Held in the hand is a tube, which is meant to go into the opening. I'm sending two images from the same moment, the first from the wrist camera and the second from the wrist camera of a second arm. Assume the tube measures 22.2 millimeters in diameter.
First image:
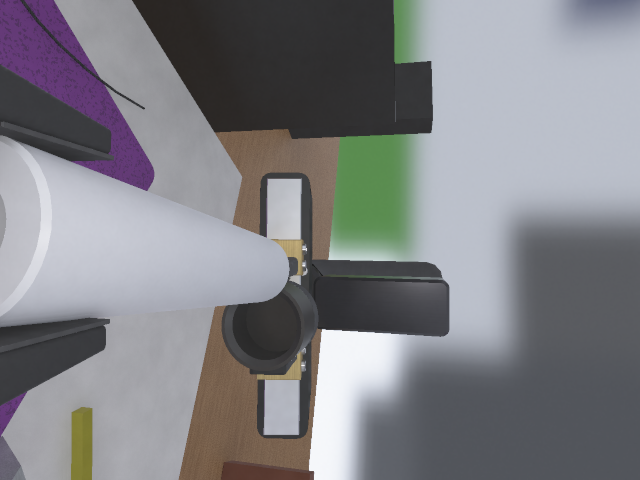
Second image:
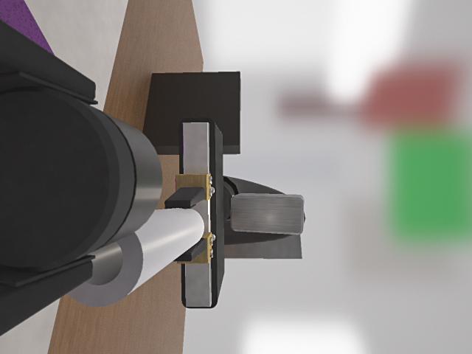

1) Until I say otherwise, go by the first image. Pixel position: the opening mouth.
(262, 326)

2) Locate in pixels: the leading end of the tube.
(257, 269)

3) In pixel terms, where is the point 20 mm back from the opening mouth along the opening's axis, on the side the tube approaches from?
(238, 338)

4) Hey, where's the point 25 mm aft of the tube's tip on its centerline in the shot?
(227, 265)

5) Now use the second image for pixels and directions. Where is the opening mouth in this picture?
(100, 179)

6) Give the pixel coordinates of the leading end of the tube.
(98, 259)

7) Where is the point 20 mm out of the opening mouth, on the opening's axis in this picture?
(133, 179)

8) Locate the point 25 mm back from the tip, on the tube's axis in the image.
(138, 245)

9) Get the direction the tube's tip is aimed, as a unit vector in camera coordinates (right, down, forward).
[-0.05, -0.09, -1.00]

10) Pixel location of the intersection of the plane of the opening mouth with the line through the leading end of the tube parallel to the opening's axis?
(94, 262)

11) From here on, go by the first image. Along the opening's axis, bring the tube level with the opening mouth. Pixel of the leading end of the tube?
(259, 269)

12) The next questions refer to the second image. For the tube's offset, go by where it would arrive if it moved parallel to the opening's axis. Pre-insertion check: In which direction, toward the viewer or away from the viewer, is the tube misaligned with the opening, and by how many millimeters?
Away from the viewer, 6 mm

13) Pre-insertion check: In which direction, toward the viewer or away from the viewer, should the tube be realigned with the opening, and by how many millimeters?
Toward the viewer, 6 mm

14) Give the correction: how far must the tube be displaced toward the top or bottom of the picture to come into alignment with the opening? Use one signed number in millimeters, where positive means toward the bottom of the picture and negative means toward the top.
-19 mm

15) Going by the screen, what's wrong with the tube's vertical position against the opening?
It's low

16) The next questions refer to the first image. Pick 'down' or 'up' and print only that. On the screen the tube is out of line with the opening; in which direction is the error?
up

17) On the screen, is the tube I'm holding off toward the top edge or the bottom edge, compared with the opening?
top

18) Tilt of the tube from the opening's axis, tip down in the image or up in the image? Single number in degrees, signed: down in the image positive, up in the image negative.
4
